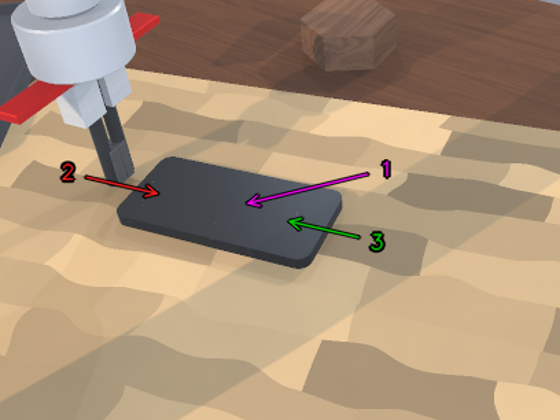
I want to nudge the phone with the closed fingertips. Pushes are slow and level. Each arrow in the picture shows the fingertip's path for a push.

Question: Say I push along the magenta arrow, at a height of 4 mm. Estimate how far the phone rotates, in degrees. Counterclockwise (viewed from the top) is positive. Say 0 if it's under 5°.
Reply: -20
